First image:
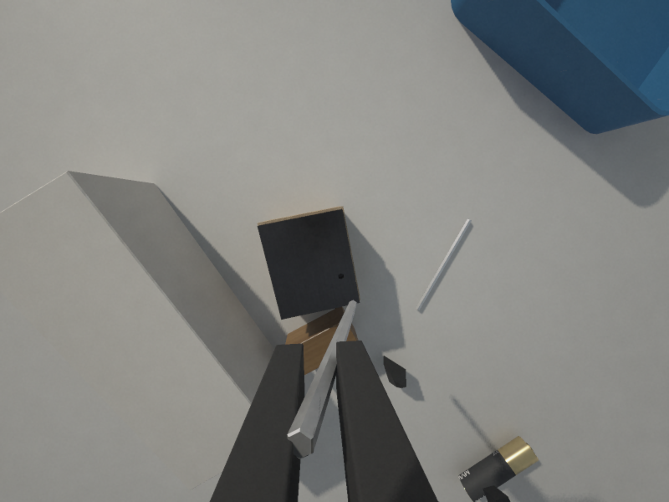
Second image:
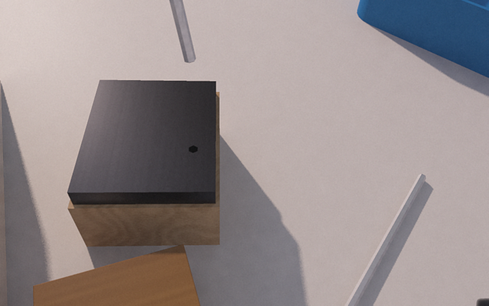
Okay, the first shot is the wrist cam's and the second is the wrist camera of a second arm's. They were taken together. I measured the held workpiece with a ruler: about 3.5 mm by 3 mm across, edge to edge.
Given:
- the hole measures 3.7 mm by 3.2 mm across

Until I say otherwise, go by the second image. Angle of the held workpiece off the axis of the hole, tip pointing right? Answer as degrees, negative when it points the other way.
+9.4
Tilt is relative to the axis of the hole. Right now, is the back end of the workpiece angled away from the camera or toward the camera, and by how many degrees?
Away from the camera, 14.3 degrees
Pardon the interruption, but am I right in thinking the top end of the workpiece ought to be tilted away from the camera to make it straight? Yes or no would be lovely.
No
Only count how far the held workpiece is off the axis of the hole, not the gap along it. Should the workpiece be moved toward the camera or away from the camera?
away from the camera
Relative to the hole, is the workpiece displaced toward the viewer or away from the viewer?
Toward the viewer
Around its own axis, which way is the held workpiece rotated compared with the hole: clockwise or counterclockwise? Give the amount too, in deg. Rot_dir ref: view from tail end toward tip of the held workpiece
Can't tell exactly from this view: probably between 31.0 deg clockwise and 1.0 deg counterclockwise. I'd look again from closer, or from another side.
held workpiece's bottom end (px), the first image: [353, 304]
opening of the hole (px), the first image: [341, 276]
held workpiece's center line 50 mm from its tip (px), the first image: [335, 351]
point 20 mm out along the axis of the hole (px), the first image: [344, 287]
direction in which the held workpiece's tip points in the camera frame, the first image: [0.14, 0.01, 0.99]
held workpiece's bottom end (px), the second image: [190, 60]
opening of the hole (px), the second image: [193, 149]
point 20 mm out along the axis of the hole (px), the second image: [190, 108]
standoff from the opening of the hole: 39.3 mm
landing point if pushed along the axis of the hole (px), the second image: [196, 151]
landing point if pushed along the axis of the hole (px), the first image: [343, 277]
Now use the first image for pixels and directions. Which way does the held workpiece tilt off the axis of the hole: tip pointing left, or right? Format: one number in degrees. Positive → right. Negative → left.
+8.5
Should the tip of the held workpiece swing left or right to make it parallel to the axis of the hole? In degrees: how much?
left, 8.5 deg
